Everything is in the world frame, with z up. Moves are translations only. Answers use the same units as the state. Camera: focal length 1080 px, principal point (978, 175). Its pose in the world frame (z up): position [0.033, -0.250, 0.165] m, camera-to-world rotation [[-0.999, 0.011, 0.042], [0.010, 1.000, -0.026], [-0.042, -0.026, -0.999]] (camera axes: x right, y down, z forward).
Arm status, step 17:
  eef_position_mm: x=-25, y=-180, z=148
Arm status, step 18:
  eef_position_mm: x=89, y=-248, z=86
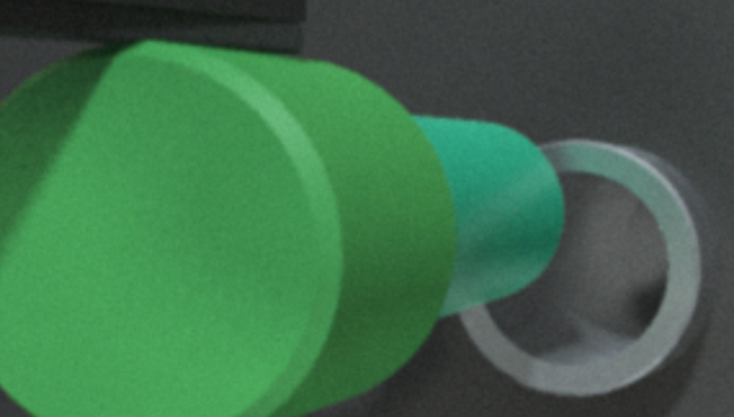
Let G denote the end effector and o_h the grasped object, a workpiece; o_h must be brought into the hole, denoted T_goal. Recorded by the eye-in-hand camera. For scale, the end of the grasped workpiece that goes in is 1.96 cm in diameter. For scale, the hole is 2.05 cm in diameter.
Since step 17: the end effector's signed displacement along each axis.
x=114, y=-68, z=-62
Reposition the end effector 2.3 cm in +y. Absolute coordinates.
x=89, y=-225, z=86
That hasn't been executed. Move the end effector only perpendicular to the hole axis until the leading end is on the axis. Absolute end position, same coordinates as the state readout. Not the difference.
x=80, y=-242, z=86
